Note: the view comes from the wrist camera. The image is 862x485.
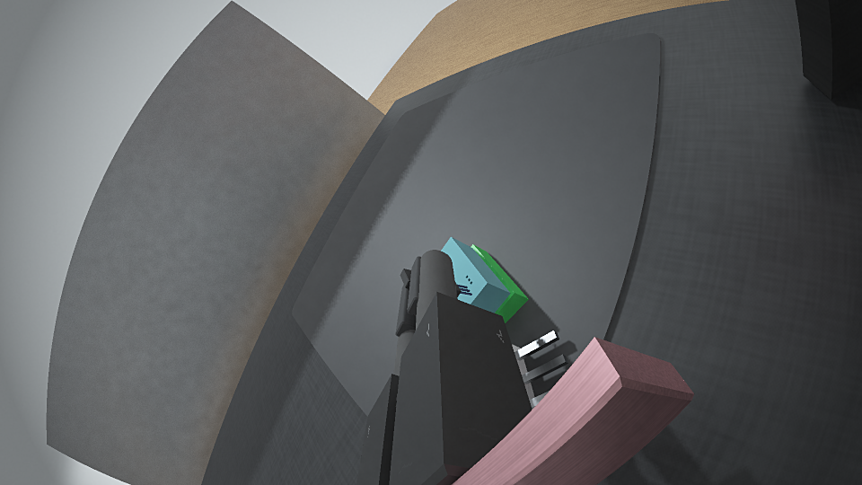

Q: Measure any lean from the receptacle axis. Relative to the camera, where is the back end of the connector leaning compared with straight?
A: Away from the camera

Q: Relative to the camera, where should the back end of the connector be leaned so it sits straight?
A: Toward the camera

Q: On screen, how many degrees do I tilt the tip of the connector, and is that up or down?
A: 9°, down

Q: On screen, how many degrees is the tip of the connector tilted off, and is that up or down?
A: 9°, up

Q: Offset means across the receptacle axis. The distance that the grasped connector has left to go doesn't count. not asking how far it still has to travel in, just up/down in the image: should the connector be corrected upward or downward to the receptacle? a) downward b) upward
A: b

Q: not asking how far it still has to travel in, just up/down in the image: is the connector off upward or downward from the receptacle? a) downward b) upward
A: a

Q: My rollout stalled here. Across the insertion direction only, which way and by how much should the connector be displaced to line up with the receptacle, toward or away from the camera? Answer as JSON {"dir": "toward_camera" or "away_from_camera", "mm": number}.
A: {"dir": "away_from_camera", "mm": 10.4}

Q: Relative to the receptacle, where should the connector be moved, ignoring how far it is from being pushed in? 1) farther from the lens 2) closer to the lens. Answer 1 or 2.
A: 1
